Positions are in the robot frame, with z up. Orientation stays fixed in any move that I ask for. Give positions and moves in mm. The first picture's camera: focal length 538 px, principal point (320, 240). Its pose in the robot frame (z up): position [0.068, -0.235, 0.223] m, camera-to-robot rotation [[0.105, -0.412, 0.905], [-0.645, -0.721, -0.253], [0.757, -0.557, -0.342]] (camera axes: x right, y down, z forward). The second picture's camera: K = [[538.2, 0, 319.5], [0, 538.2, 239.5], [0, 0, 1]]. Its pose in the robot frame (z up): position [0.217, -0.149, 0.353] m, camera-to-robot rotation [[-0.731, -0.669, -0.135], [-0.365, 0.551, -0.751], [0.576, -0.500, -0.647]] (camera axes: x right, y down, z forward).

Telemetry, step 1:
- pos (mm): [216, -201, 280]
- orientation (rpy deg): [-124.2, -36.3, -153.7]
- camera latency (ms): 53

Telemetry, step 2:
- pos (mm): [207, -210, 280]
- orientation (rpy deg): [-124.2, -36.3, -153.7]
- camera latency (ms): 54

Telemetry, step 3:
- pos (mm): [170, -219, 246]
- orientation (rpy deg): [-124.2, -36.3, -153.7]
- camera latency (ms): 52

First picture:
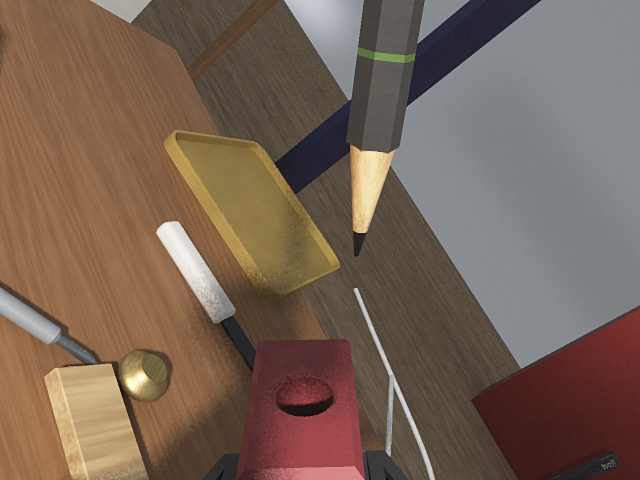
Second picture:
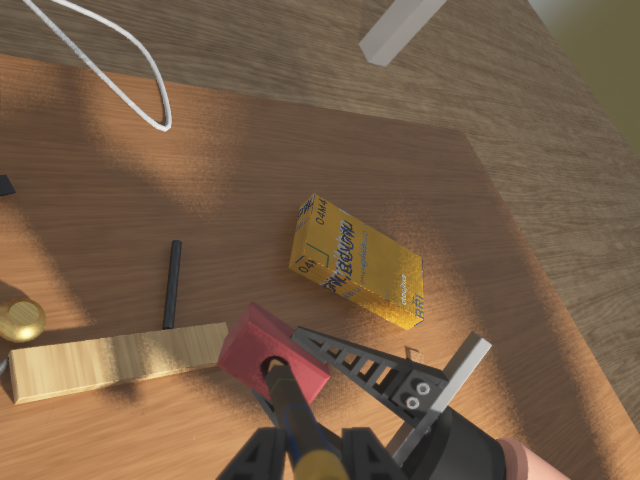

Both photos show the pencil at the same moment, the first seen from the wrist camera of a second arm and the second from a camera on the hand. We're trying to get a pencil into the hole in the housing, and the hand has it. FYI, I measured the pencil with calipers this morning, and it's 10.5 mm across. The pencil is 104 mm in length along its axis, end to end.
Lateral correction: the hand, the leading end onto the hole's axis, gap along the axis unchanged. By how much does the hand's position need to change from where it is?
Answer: [-10, 7, -8]
